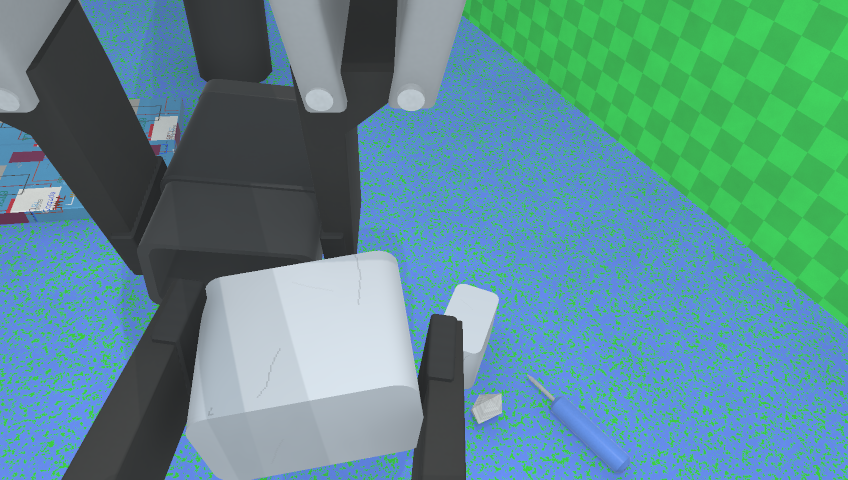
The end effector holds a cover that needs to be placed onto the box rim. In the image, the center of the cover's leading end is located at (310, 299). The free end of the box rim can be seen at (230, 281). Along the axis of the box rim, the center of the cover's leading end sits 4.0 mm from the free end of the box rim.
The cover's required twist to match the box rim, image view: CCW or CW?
CW
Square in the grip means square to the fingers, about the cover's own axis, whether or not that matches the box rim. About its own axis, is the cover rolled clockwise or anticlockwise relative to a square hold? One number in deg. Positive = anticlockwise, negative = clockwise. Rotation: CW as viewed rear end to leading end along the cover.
+13
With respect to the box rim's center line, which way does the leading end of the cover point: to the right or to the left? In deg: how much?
7° left
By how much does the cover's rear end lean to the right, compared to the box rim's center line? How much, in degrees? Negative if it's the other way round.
+7
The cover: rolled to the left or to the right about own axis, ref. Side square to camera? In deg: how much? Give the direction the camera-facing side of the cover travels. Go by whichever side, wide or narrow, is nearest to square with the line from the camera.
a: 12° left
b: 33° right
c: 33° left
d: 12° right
a
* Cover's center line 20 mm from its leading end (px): (311, 377)
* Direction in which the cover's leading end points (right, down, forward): [-0.15, -0.69, 0.71]
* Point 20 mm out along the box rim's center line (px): (209, 357)
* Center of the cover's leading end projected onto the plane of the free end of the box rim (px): (312, 285)
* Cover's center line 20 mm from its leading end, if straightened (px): (298, 378)
